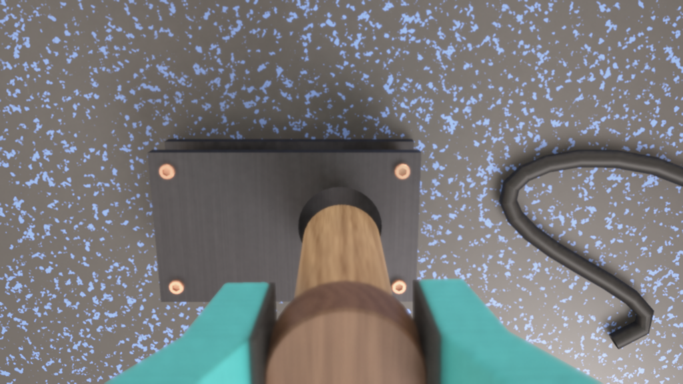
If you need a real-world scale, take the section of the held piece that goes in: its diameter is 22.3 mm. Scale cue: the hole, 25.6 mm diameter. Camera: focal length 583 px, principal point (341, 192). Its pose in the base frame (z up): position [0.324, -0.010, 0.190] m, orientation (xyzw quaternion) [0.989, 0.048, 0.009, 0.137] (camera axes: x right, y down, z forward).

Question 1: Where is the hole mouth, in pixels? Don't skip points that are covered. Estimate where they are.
(339, 227)
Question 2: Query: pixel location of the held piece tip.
(341, 239)
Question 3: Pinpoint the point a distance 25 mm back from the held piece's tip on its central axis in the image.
(342, 273)
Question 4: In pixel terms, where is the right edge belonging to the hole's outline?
(381, 227)
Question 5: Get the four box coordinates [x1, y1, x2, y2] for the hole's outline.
[298, 187, 381, 265]
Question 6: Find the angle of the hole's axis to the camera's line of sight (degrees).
19
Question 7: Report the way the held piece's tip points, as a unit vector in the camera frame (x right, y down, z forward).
[-0.01, -0.27, 0.96]
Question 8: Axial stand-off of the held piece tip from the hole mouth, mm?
7.4 mm
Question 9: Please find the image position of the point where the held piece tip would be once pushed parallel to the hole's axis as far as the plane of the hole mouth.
(341, 230)
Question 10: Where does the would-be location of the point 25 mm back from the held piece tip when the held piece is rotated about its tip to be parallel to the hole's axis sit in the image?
(341, 273)
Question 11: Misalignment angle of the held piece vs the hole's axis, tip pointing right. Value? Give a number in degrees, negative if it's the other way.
0
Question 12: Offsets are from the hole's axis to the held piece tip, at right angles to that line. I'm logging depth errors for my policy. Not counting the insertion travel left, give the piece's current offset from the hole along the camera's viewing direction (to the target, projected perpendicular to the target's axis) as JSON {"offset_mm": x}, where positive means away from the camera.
{"offset_mm": 1.0}
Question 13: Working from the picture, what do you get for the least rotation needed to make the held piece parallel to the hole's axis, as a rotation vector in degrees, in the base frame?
[0, 0, 0]
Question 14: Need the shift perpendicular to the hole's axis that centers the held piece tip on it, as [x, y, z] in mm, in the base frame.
[-0.6, 1.0, 0.0]
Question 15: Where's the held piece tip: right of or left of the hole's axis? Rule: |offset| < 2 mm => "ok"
ok
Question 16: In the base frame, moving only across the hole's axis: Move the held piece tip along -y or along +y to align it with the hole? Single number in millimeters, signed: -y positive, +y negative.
-1.0
